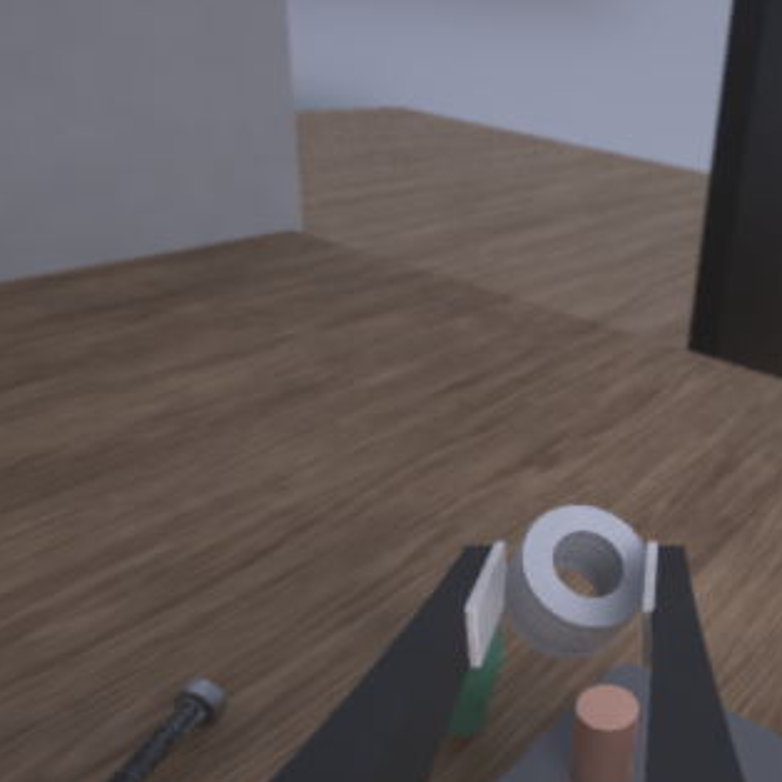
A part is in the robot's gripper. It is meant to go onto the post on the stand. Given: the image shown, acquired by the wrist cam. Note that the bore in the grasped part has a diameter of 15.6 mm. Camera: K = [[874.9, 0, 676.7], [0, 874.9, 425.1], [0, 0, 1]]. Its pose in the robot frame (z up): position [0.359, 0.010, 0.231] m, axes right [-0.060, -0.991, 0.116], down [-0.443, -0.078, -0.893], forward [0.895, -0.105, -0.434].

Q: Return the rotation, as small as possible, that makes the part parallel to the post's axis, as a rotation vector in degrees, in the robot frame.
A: [-16, 24, 0]

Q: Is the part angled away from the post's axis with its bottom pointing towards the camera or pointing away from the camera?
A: Away

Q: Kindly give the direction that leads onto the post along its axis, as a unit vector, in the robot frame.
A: [0.00, 0.00, -1.00]

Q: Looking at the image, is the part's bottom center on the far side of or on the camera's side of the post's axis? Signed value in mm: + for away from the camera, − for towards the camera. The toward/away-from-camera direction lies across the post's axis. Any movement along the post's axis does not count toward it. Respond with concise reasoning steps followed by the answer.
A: Bottom at (564, 599), post at (607, 706)
Gap along the axis ≈ 30.4 mm
Pushed straight on, it lands at (556, 703)
Its miss has a component of 0.4 px towards the camera
Scale that way ≈ 3.1 px/mm
Offset = 0.4 / 3.1 = 0.1 mm
=> -0.1

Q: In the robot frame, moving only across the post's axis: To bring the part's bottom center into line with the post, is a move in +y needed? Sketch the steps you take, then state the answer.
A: Move right ≈ 12.0 mm, along [-0.03, -1.00, 0.00]
Move away from the camera ≈ 0.1 mm, along [1.00, -0.03, 0.00]
y: 12.0 × -1.0 + 0.1 × -0.03 = -12.0 mm
=> No

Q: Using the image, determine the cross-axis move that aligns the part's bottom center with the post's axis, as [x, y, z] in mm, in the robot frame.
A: [-0.2, -12.0, 0.0]

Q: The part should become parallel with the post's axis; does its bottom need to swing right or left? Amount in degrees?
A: Right, 17°

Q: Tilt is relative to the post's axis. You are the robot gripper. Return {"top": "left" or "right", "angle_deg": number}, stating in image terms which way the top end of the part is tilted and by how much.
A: {"top": "right", "angle_deg": 17}

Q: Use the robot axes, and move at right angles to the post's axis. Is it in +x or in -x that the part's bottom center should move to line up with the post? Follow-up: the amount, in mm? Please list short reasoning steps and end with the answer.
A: Move right ≈ 12.0 mm, along [-0.03, -1.00, 0.00]
Move away from the camera ≈ 0.1 mm, along [1.00, -0.03, 0.00]
x: 12.0 × -0.03 + 0.1 × 1.0 = -0.3 mm
=> -x, 0.3 mm
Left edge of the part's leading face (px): (502, 585)
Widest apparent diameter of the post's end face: 62 px
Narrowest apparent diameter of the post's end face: 45 px
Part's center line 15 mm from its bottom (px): (586, 567)
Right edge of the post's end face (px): (638, 708)
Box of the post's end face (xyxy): [576, 684, 638, 730]
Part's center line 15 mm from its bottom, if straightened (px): (568, 542)
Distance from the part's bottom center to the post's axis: 12.0 mm
